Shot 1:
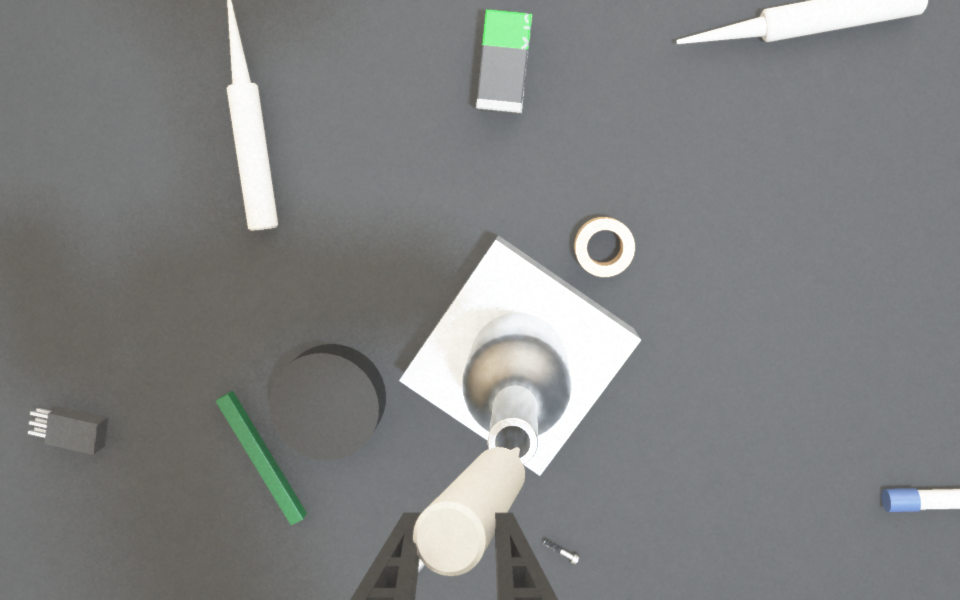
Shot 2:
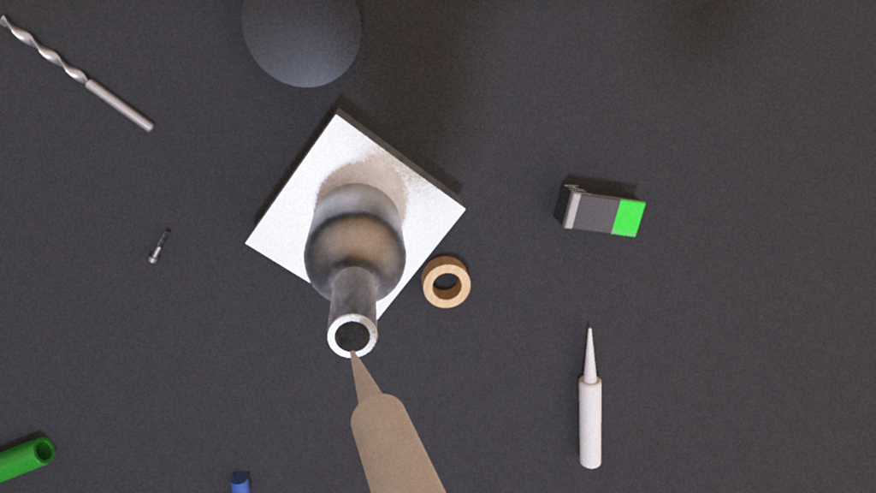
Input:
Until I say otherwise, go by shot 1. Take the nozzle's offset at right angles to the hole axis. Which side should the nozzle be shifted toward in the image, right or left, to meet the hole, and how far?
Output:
Left, 1.5 mm
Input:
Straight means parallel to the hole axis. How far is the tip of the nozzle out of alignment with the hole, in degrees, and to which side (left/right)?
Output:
7 degrees, right
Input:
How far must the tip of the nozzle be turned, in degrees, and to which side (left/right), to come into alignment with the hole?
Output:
7 degrees, left
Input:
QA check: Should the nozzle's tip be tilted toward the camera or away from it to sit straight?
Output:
The tip should be tilted 10° toward the camera.
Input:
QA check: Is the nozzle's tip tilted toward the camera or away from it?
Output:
The tip is tilted 10° away from the camera.
